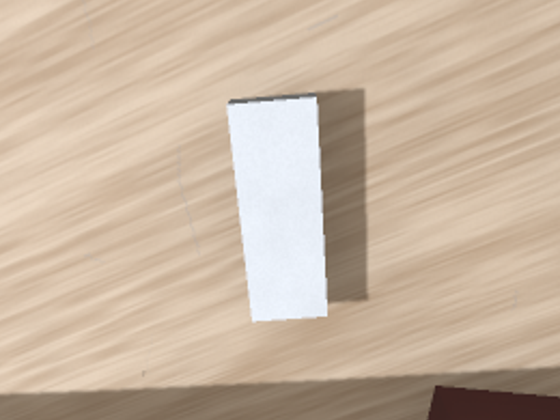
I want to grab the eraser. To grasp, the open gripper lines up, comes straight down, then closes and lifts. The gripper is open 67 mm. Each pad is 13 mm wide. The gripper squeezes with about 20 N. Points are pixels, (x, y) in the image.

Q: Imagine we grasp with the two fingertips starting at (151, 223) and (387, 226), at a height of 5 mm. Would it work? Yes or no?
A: Yes
